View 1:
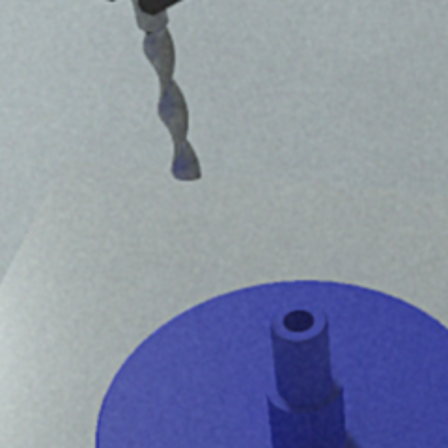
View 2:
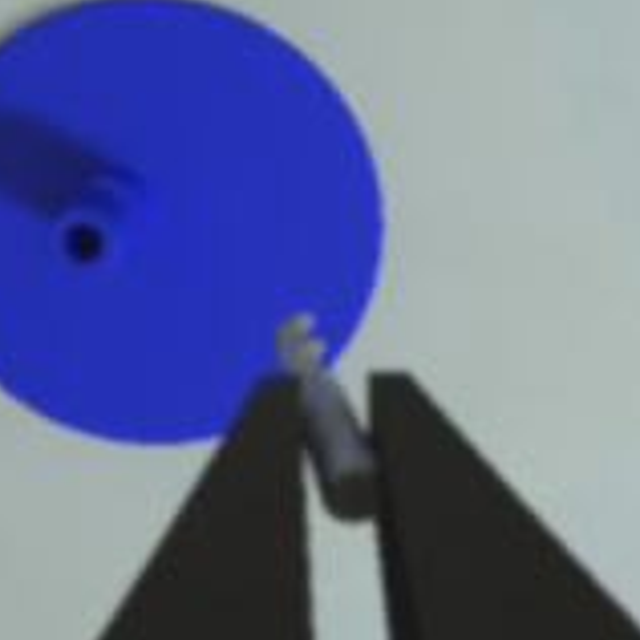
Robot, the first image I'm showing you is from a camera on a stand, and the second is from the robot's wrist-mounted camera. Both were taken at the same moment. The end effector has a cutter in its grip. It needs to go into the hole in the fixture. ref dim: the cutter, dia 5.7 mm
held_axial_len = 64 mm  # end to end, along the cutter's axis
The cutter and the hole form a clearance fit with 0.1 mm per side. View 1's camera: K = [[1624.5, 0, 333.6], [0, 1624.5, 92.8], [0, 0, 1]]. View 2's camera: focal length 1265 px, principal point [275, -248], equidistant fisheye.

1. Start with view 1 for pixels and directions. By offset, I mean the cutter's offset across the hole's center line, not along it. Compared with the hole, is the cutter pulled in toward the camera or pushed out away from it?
Pushed out
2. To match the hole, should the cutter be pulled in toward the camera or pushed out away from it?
Pulled in
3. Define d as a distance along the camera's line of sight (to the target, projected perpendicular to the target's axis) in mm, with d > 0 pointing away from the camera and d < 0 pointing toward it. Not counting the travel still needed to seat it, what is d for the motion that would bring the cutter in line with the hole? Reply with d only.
-24.9
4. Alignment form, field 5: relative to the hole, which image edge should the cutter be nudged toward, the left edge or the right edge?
Right edge
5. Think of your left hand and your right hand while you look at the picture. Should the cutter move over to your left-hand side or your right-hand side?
It should move over to the right-hand side.
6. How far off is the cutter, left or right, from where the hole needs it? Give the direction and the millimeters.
17.8 mm left
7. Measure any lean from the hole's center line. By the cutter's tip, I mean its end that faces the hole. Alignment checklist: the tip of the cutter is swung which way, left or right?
right
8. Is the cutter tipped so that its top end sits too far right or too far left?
left
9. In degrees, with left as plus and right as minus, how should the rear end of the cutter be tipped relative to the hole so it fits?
-4°
